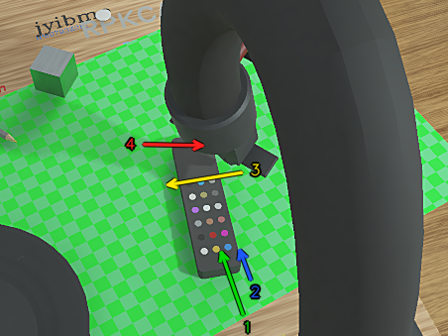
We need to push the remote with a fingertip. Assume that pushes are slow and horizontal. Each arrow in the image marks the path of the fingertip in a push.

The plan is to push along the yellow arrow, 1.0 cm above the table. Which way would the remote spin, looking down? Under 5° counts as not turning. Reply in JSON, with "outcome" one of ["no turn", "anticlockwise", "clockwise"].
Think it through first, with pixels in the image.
The push goes from (241, 172) to (168, 184).
In the image, it goes mostly left.
The center of mass is at (204, 202).
The push's line passes above the center of mass.
Pushing left, above the center of mass, turns it counterclockwise.
Answer: {"outcome": "anticlockwise"}
